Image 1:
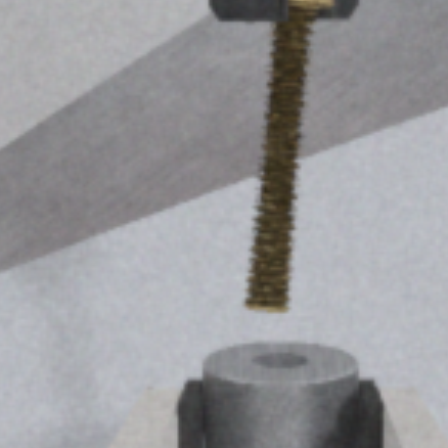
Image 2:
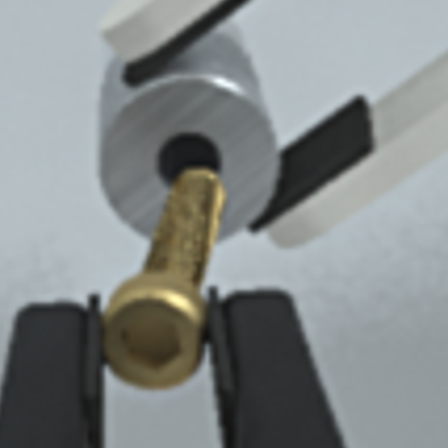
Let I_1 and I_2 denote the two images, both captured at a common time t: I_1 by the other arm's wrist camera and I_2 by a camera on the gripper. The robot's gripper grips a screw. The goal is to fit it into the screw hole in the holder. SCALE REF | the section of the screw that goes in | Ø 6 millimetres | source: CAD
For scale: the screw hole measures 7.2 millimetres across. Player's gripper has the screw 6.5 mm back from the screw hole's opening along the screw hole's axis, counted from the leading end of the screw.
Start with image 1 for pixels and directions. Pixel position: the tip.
(266, 309)
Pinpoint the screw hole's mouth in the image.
(280, 360)
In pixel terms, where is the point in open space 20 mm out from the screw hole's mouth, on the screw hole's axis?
(280, 202)
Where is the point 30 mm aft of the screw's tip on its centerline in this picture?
(288, 68)
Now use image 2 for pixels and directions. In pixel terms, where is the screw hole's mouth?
(188, 163)
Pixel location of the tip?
(198, 195)
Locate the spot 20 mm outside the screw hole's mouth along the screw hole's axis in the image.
(197, 219)
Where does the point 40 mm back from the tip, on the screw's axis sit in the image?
(155, 329)
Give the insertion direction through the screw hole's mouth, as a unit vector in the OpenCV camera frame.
[-0.02, -0.36, 0.93]
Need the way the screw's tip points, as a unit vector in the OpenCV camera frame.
[0.12, -0.35, 0.93]
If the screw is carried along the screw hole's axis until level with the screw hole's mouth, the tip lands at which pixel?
(195, 177)
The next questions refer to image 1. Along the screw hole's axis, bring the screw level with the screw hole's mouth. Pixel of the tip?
(266, 359)
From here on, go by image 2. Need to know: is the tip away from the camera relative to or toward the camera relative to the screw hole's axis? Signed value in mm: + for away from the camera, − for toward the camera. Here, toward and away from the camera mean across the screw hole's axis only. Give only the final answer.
1.7
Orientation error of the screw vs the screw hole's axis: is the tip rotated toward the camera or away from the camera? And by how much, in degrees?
away, 1.5°
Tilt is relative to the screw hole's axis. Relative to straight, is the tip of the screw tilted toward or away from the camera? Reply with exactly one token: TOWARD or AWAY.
AWAY
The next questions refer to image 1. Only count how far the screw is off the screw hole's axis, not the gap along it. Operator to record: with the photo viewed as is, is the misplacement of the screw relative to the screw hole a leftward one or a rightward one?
Leftward
